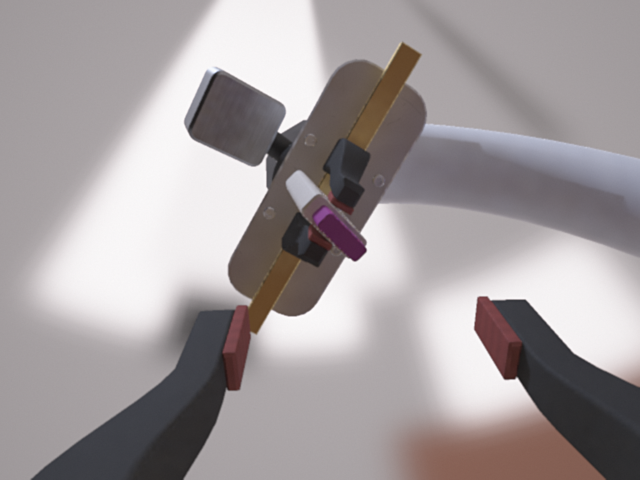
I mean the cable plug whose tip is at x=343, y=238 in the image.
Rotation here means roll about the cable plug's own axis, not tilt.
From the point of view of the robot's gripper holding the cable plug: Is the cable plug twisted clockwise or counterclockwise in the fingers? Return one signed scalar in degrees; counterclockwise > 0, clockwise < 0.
16
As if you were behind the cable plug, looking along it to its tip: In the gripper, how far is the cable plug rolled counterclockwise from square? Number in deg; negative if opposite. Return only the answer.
16
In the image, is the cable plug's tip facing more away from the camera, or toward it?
toward
